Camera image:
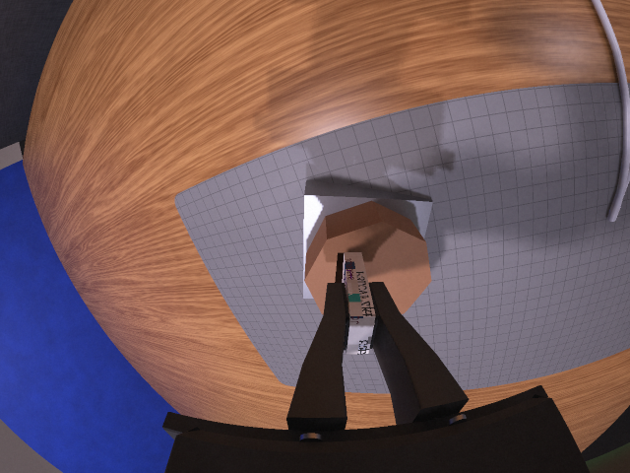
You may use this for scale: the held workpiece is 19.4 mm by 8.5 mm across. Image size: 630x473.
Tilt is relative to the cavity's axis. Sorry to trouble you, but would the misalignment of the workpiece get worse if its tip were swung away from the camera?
Yes
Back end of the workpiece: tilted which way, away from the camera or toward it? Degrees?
Toward the camera, 5.3°
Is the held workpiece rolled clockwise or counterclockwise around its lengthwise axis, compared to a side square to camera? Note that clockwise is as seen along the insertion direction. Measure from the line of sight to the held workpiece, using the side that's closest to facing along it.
Clockwise
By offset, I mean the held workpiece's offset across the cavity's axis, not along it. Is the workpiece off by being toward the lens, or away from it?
Toward the lens, 3.3 mm.
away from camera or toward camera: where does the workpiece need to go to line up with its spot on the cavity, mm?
away from camera, 3.3 mm
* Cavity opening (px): (347, 271)
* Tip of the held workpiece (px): (351, 269)
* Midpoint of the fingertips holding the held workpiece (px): (354, 299)
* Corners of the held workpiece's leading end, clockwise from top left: (343, 251), (361, 252), (358, 285), (341, 285)
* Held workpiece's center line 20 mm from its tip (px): (354, 293)
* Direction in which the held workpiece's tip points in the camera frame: [0.04, -0.41, 0.91]
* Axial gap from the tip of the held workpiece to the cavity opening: 3.1 mm
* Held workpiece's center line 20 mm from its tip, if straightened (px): (356, 296)
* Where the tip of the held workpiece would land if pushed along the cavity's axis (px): (350, 265)
